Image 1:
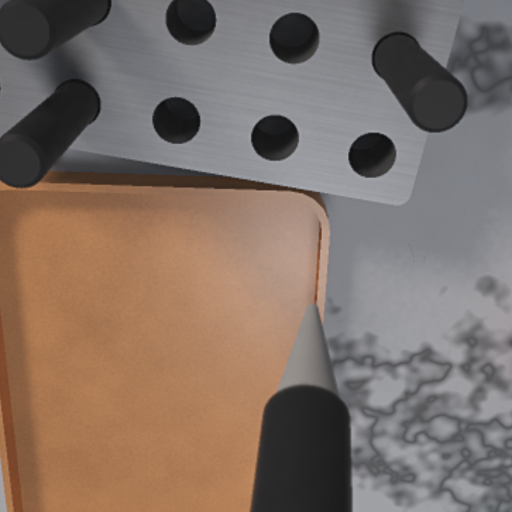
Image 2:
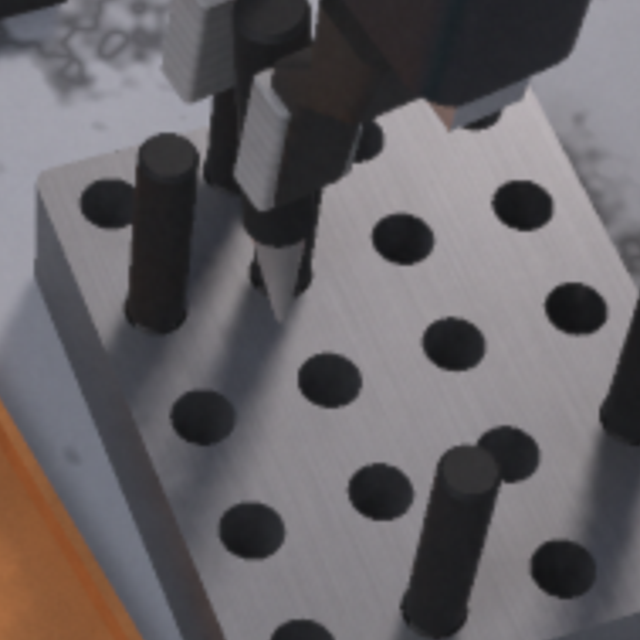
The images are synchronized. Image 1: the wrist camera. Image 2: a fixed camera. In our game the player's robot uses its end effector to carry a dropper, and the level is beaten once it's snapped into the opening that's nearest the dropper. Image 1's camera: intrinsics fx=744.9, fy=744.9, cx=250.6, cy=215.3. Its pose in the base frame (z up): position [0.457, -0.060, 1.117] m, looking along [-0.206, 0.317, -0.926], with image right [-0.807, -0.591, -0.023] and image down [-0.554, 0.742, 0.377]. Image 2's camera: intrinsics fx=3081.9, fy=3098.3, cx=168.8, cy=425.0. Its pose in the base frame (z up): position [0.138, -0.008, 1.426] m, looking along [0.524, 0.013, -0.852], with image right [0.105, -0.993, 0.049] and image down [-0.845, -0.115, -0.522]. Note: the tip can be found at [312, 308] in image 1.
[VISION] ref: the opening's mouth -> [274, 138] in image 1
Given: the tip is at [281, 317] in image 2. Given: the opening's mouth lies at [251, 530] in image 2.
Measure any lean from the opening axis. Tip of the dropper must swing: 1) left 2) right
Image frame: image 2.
1

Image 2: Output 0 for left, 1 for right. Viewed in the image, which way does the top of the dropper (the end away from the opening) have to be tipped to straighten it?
1

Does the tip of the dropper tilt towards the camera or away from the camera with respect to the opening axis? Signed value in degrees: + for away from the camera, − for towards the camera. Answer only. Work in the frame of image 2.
-1

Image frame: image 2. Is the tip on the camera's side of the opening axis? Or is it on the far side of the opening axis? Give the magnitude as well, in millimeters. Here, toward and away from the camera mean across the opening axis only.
camera's side, 7.1 mm

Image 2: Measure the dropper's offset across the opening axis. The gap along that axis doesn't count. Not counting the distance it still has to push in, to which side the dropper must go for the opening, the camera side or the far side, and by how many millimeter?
To the far side, 7.1 mm.
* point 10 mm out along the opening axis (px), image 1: [275, 149]
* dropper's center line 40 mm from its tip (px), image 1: [301, 502]
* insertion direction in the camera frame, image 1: [0.02, -0.38, 0.93]
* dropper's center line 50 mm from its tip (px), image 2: [275, 120]
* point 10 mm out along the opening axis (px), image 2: [255, 503]
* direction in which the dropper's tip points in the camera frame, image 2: [0.05, 0.55, 0.83]
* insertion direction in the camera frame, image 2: [-0.05, 0.52, 0.85]
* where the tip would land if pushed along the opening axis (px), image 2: [246, 564]
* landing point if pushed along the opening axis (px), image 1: [295, 155]
